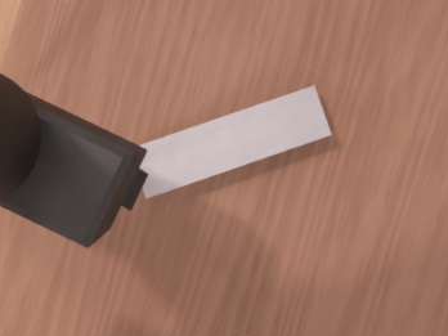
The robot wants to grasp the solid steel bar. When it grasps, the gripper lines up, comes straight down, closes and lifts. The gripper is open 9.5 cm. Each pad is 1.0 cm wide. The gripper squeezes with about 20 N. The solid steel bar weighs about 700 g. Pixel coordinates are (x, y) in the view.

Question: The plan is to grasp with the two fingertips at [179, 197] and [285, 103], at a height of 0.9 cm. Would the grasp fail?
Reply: Yes.
